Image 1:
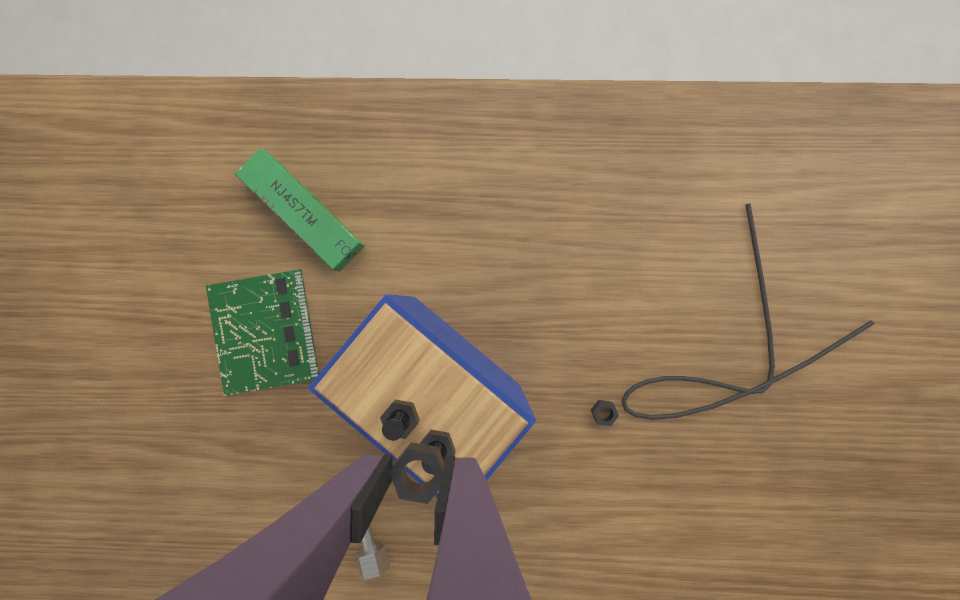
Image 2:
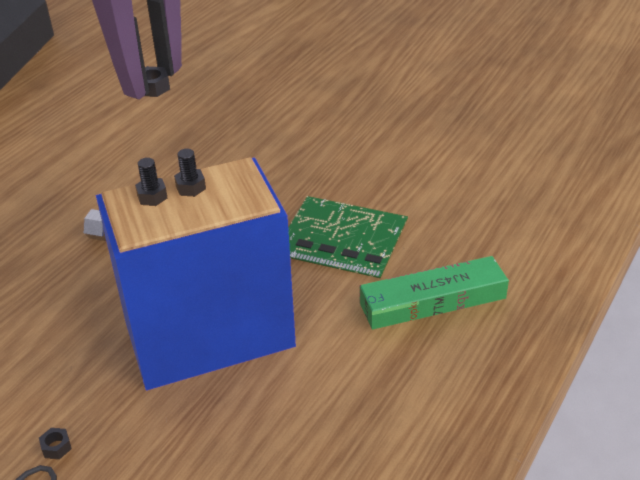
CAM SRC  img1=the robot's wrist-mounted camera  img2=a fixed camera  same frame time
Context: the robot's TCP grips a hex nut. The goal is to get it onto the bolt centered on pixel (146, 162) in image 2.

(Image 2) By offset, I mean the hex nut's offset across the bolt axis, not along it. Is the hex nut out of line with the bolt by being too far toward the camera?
Yes

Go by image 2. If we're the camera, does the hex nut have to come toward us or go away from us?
away from us

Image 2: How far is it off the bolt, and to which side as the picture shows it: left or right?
8.5 mm to the right
